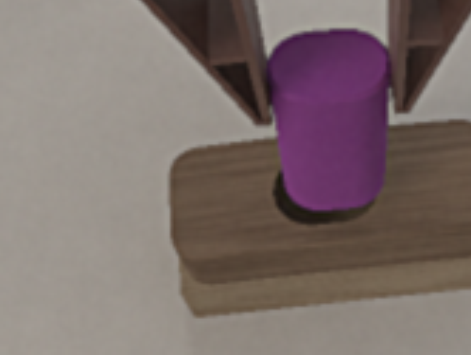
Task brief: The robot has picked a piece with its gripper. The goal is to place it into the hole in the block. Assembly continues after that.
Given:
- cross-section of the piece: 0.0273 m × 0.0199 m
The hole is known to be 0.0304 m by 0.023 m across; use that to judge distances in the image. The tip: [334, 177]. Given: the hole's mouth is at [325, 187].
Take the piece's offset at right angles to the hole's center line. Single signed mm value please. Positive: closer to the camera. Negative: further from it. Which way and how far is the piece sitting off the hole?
3.3

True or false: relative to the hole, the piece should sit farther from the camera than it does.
True

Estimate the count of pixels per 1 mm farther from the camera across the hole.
3.1

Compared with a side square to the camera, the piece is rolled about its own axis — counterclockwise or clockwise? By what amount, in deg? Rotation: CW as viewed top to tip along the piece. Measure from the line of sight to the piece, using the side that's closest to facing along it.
2° counterclockwise

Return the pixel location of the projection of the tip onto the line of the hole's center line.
[323, 168]

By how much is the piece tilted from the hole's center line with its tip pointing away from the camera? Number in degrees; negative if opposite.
+1

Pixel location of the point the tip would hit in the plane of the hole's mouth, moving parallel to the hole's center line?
[336, 196]
